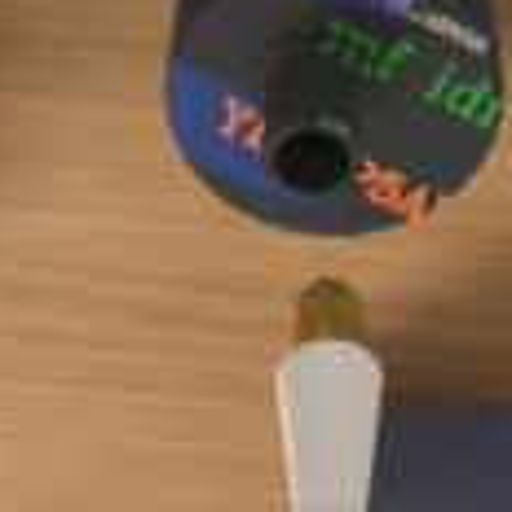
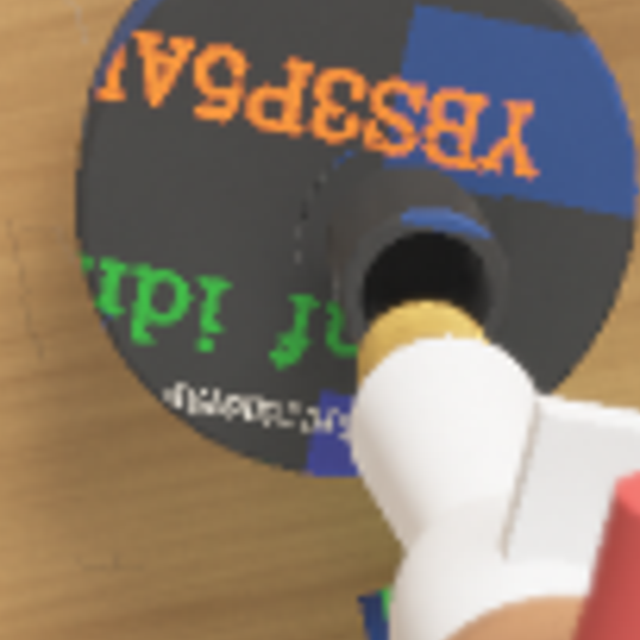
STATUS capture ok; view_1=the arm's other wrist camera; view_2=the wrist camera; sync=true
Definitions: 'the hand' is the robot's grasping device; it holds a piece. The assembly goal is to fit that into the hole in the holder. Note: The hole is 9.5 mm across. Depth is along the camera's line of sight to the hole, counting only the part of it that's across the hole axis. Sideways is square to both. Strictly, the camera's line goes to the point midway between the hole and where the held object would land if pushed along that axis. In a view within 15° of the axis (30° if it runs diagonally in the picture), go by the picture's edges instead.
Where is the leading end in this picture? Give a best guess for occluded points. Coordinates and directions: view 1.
(329, 296)

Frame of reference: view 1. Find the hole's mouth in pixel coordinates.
(312, 162)

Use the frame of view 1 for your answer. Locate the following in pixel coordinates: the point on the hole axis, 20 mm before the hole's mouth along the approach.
(310, 270)

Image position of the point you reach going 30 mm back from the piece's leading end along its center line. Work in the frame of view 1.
(329, 494)

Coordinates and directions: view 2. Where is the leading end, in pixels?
(418, 353)

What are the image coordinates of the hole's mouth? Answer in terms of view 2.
(426, 296)

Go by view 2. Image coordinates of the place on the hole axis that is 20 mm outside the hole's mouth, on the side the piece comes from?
(461, 381)

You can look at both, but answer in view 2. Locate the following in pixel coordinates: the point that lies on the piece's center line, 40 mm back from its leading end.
(513, 624)

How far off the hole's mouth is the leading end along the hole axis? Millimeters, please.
21.0 mm

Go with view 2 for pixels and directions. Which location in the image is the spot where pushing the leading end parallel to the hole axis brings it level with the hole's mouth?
(386, 266)

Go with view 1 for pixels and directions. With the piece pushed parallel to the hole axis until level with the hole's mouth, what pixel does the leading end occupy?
(329, 182)

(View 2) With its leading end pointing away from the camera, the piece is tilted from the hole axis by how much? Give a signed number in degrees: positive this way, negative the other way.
-2

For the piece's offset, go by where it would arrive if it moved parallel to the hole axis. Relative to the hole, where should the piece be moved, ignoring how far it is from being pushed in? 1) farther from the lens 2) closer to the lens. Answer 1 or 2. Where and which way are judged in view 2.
1

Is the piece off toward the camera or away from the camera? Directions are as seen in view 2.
toward the camera

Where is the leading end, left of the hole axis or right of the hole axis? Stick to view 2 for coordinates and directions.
left

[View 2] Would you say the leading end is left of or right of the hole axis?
left

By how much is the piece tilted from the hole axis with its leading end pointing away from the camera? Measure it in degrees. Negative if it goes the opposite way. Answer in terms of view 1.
2

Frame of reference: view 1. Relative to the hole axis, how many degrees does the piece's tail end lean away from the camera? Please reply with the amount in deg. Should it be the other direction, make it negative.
-2
